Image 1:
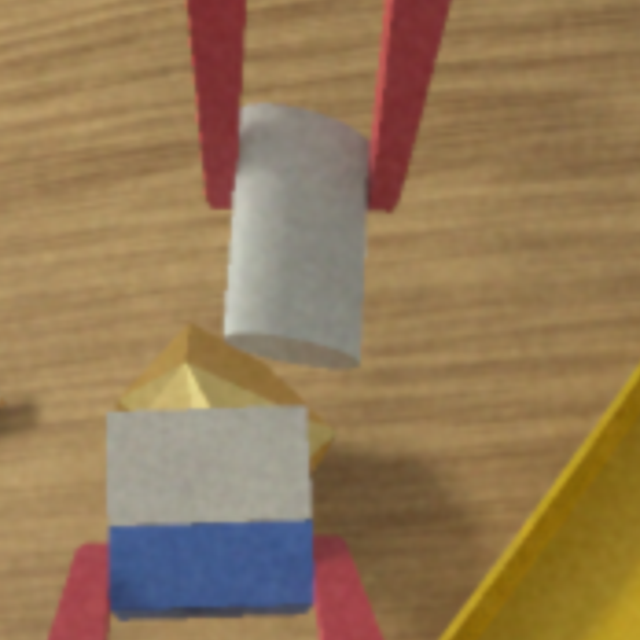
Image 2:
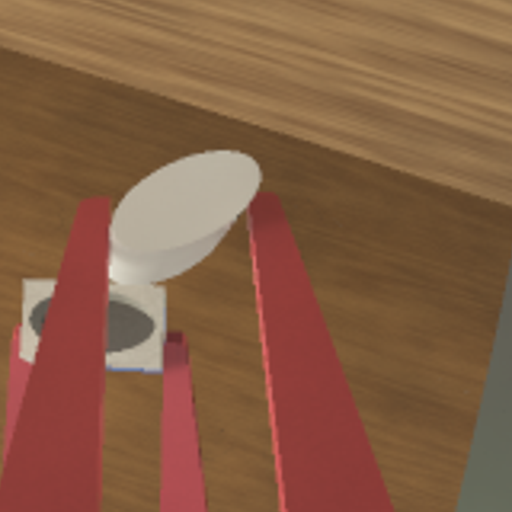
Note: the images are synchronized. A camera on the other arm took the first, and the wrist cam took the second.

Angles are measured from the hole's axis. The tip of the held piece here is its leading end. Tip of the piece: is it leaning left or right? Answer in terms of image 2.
Left.
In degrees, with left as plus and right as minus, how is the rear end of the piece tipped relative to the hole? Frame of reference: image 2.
-6°
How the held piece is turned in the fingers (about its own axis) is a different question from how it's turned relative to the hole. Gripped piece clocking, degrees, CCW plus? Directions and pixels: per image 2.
+25°
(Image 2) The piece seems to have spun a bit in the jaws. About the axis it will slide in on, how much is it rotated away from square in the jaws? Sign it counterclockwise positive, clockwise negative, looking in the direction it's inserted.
25°
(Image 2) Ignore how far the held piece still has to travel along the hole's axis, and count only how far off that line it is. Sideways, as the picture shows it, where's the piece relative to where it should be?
Too far right
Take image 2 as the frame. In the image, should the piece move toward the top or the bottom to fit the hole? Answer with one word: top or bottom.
bottom
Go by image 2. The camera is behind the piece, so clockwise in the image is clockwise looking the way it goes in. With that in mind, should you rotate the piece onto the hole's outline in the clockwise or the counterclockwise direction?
Rotate it in the clockwise direction.
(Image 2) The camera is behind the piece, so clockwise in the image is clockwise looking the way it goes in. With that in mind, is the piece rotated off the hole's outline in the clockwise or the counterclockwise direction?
It's rotated off in the counterclockwise direction.
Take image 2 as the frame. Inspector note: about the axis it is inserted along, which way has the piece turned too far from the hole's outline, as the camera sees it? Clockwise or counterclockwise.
counterclockwise
